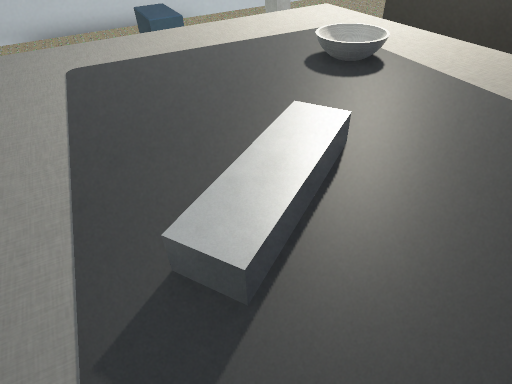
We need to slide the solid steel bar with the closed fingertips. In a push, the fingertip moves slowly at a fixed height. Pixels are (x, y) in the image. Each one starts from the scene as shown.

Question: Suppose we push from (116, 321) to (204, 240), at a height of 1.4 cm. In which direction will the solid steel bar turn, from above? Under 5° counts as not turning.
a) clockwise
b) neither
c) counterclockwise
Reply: b

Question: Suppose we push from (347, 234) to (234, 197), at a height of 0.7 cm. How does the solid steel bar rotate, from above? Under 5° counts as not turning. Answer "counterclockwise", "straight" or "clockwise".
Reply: clockwise

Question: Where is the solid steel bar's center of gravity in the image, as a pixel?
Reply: (277, 177)

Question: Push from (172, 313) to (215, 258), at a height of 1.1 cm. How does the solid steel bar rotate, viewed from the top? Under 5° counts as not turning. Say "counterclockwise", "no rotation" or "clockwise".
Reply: no rotation

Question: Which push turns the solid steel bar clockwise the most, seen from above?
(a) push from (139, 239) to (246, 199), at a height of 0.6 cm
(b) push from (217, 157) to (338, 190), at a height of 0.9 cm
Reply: (b)

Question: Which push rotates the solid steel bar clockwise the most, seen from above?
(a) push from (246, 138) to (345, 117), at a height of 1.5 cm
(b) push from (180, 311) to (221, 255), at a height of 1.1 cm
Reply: (a)

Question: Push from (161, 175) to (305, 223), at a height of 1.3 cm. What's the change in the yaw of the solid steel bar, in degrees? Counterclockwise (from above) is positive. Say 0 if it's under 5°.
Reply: 39

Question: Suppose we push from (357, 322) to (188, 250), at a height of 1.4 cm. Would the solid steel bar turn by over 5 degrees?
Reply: Yes

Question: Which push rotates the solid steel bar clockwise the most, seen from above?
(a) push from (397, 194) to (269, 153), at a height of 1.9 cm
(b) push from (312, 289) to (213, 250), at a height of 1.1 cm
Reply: (b)

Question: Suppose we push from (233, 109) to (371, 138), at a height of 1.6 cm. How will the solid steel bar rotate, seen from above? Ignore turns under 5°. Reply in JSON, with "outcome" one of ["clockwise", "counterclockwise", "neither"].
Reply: {"outcome": "clockwise"}

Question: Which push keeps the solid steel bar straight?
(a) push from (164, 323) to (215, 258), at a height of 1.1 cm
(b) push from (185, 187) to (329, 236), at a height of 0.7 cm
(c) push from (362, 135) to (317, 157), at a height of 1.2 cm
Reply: (a)
